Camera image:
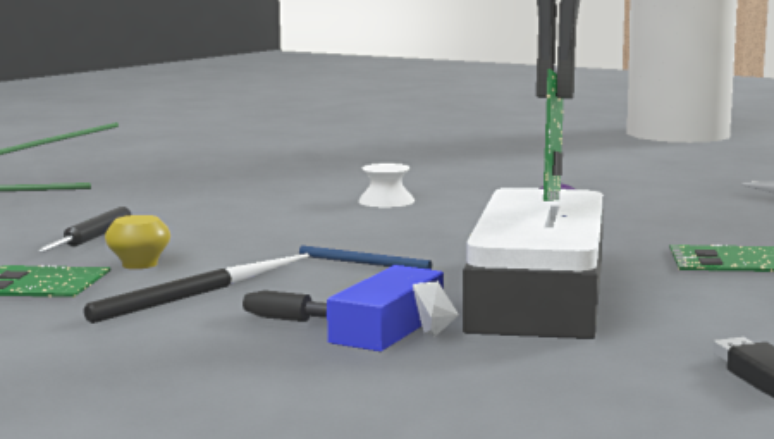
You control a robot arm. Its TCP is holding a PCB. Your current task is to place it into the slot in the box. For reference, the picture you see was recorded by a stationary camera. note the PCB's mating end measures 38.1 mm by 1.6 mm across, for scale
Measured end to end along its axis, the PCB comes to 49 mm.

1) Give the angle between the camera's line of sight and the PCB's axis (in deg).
89
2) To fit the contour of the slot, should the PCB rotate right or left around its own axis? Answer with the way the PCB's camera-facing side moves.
Right
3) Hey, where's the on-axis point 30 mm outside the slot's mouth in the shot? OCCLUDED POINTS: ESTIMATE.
[553, 140]
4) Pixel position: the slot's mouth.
[551, 216]
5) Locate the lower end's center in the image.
[551, 201]
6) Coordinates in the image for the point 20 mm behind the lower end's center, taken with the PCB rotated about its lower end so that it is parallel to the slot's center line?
[552, 150]
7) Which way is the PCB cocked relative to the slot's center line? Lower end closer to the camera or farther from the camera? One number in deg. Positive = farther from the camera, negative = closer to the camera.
-11
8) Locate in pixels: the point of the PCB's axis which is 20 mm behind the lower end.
[553, 149]
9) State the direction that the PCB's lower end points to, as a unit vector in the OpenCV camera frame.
[-0.03, 1.00, 0.05]
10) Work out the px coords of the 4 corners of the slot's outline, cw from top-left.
[550, 205], [559, 205], [553, 228], [543, 227]
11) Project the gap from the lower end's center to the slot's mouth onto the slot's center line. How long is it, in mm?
5.8 mm
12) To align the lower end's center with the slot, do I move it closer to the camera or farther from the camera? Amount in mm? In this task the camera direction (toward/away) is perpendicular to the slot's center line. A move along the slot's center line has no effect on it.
Hard to tell from this view: probably between 7.0 mm closer and 6.0 mm farther. I'd look again from closer, or from another side.
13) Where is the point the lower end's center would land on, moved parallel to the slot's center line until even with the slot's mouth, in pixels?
[551, 215]
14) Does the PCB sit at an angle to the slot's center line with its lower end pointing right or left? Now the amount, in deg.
1° left
